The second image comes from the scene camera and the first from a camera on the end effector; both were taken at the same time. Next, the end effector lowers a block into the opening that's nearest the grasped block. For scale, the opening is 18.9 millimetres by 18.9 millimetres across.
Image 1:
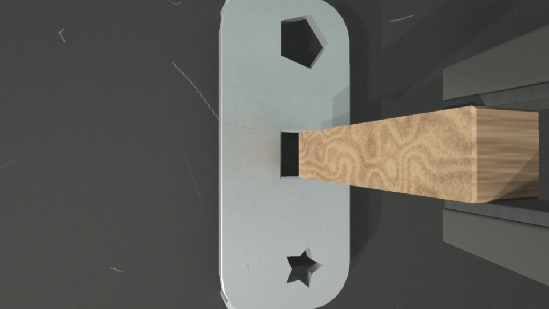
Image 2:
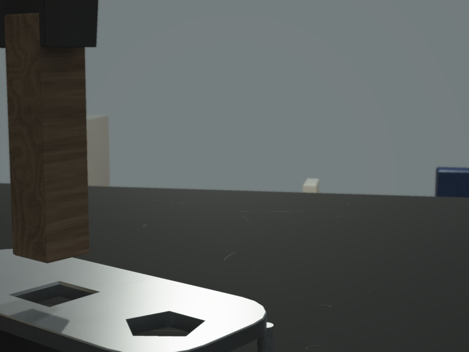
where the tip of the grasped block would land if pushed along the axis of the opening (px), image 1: [303, 155]
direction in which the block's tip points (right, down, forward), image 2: [0.00, 0.99, 0.14]
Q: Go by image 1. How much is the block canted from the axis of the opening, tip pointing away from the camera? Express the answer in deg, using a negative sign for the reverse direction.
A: 0
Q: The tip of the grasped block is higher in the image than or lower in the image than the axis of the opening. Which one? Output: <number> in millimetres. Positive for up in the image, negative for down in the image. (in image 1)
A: 0
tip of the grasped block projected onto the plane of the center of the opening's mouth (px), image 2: [52, 293]
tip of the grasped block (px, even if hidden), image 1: [317, 155]
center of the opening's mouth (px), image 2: [54, 293]
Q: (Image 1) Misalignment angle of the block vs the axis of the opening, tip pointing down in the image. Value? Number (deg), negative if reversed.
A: 0
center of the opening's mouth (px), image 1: [302, 154]
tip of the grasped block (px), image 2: [51, 254]
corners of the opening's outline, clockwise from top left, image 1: [282, 131], [322, 132], [322, 175], [282, 176]
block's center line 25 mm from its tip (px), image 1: [353, 155]
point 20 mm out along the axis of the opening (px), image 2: [52, 232]
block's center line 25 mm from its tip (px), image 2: [49, 177]
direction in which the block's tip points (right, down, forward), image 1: [-0.34, 0.00, 0.94]
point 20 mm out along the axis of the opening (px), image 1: [325, 154]
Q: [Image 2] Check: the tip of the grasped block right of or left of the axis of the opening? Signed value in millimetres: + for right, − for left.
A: -1
